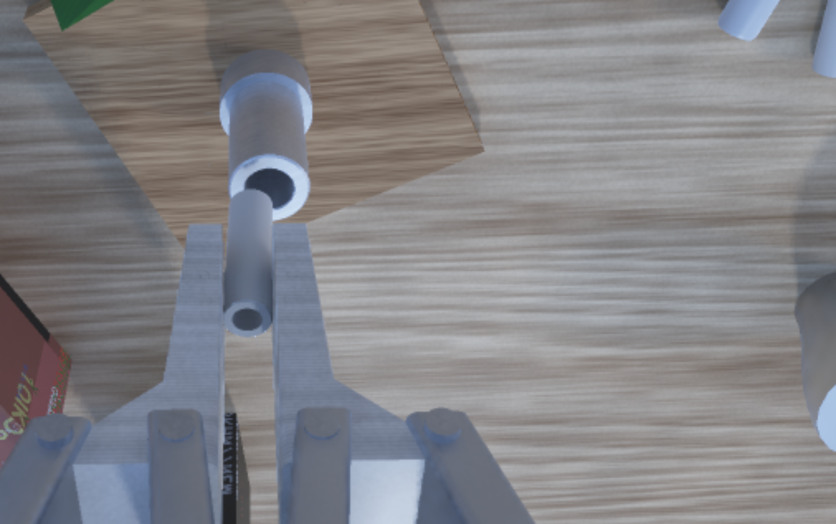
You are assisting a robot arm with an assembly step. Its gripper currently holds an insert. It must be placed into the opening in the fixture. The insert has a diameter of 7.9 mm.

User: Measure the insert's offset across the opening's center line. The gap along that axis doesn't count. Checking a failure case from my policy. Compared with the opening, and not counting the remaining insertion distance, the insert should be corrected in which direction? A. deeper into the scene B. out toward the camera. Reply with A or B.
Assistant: A

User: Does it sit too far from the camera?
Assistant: No.

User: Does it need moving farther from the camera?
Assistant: Yes.

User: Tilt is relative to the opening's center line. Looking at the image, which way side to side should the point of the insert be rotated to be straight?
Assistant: Left

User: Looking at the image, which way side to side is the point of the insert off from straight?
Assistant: Right

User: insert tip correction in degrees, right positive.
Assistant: -2

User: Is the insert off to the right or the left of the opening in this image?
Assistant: The left
